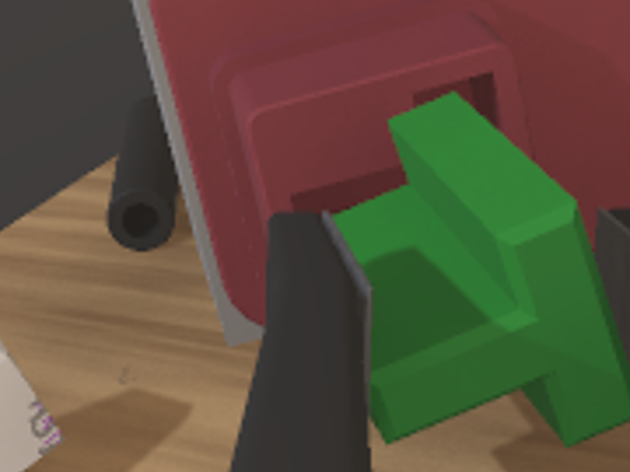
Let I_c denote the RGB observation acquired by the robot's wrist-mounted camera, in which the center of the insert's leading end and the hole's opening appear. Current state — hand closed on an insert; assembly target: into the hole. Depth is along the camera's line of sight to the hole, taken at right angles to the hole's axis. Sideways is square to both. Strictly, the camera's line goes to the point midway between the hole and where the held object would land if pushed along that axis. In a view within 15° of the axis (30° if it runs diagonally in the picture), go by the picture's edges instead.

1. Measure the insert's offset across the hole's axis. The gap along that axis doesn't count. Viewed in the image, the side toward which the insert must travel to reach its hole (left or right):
Right
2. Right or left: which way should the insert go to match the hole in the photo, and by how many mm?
Right, 3.3 mm
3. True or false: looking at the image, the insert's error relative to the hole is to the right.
False
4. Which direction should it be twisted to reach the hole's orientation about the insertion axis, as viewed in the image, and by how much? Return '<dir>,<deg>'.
clockwise,7
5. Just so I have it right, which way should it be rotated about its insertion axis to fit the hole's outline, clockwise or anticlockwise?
Clockwise
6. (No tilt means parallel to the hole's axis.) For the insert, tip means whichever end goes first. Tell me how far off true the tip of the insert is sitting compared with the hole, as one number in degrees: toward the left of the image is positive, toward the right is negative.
3°
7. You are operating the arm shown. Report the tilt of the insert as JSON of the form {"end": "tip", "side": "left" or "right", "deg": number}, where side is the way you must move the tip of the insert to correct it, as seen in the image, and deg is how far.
{"end": "tip", "side": "right", "deg": 3}
